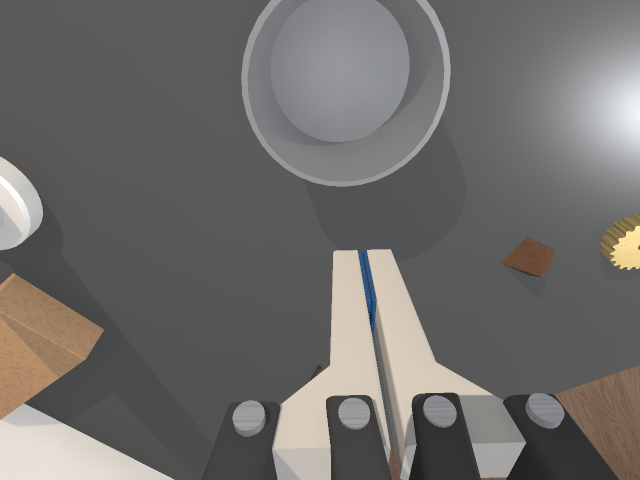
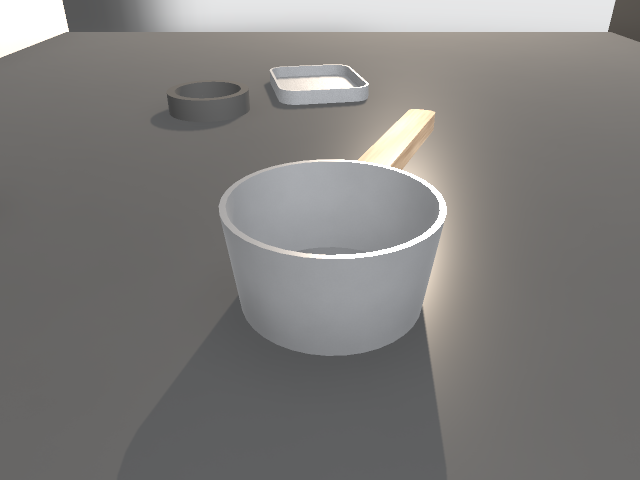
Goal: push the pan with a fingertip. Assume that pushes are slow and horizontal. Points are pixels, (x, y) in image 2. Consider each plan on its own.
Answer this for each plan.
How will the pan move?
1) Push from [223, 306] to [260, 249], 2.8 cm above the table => It slides, and turns clockwise by about 20° (seen from above).
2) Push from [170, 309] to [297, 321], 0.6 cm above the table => It slides, and turns counterclockwise by about 35° (seen from above).
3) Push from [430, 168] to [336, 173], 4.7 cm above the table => It slides, and turns counterclockwise by about 30° (seen from above).
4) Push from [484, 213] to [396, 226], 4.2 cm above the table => It slides, and turns clockwise by about 5° (seen from above).
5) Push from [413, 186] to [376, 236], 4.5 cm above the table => It slides, and turns clockwise by about 30° (seen from above).
